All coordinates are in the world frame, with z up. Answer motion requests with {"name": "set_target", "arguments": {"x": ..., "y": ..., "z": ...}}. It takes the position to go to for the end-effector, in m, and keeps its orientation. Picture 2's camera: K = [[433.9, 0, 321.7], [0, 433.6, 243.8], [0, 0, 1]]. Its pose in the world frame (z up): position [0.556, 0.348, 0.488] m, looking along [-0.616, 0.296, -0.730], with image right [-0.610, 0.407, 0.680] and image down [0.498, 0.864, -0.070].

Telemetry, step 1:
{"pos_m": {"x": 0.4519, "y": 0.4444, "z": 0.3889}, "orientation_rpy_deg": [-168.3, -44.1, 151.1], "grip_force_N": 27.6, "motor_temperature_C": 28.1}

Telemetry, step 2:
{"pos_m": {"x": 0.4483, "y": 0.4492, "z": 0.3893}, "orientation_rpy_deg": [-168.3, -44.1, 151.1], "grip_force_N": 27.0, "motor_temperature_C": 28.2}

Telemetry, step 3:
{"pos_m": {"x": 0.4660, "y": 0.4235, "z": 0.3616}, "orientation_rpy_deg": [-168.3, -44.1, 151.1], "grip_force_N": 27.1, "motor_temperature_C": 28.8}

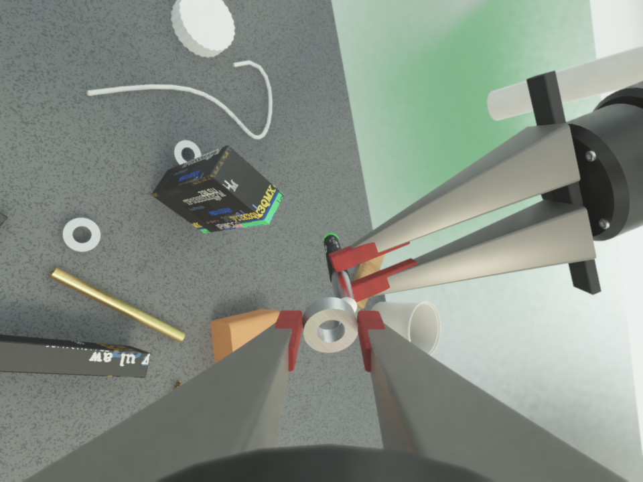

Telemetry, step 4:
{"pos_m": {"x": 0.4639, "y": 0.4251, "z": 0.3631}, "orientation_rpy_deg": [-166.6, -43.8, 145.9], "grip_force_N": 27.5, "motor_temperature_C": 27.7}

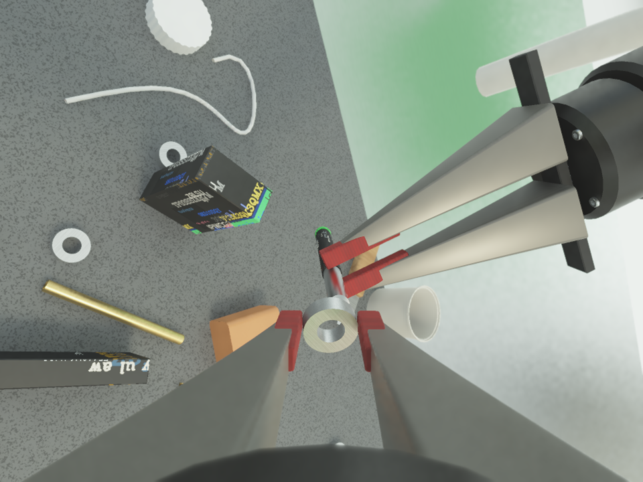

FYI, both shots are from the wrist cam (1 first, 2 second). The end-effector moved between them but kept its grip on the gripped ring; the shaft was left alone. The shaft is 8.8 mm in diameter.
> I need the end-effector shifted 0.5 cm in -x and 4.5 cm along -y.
{"name": "set_target", "arguments": {"x": 0.4589, "y": 0.3801, "z": 0.3631}}

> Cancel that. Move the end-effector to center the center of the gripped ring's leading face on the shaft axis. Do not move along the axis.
{"name": "set_target", "arguments": {"x": 0.4602, "y": 0.4264, "z": 0.3666}}
